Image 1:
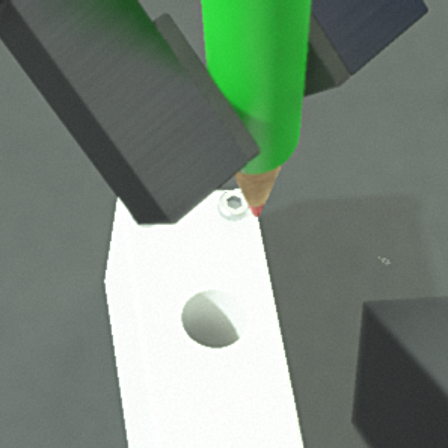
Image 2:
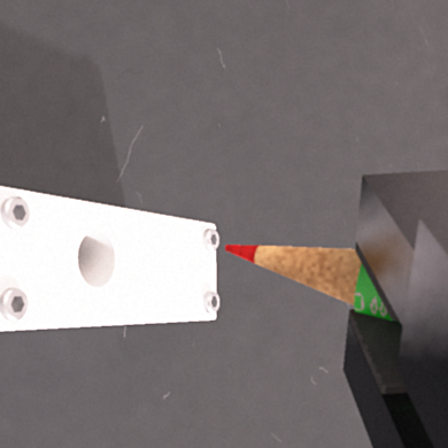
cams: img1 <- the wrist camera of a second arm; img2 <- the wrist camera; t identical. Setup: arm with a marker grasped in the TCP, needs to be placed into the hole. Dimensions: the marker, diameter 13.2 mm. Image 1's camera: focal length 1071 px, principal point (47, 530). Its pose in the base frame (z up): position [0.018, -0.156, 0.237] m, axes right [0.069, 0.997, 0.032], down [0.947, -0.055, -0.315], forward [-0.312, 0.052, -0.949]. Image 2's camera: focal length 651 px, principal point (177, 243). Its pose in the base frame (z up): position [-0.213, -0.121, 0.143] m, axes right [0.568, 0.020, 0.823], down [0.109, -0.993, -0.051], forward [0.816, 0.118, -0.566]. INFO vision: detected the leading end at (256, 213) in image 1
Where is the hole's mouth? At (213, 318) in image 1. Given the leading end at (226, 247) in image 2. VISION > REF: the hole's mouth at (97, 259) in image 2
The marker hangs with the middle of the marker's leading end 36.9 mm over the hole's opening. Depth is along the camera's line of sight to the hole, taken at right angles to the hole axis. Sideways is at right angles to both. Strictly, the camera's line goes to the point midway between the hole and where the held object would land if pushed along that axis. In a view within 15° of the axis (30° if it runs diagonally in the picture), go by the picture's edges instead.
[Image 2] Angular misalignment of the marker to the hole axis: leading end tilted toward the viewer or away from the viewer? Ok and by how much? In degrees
8 degrees toward
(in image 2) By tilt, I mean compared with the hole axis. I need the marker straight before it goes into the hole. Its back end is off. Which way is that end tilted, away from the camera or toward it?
Away from the camera.
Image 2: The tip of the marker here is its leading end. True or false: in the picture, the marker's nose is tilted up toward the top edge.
True
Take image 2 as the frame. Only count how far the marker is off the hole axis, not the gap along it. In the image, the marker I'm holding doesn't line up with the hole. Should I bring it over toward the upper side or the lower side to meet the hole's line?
lower
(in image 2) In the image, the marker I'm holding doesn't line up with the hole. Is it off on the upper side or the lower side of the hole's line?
upper
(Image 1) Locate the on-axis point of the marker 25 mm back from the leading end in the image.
(256, 147)
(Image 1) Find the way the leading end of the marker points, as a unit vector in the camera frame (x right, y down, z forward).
[0.19, 0.13, 0.97]
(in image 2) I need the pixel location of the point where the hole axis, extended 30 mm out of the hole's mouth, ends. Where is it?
(200, 254)
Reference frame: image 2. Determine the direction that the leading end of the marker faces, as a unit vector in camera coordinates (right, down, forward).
[-0.88, -0.20, 0.44]
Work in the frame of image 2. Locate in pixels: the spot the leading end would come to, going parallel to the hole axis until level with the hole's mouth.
(96, 254)
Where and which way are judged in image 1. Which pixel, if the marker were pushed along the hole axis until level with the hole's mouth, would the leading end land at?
(218, 316)
